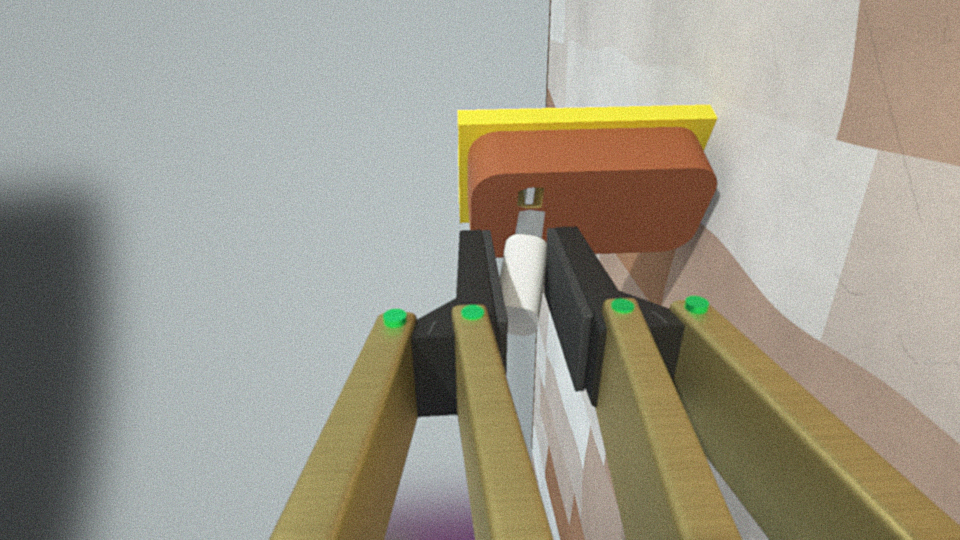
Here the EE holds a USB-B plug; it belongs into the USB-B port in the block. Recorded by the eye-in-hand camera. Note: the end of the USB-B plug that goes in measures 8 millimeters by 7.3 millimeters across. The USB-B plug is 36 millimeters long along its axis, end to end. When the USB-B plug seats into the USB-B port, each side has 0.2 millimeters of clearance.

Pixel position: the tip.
[531, 219]
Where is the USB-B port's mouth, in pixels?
[530, 198]
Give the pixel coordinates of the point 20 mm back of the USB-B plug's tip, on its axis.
[523, 271]
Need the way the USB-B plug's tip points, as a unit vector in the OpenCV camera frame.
[0.16, -0.77, 0.62]
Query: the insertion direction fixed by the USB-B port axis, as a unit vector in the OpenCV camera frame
[-0.07, -0.78, 0.62]
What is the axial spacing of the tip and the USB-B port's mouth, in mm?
9 mm
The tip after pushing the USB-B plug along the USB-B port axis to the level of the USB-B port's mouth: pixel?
[527, 198]
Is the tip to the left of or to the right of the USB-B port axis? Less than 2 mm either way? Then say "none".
none
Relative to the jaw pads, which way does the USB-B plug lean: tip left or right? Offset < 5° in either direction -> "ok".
Right
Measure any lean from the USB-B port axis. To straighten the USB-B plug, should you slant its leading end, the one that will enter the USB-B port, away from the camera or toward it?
toward
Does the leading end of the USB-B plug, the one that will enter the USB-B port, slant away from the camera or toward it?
away
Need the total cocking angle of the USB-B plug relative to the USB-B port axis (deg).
13°
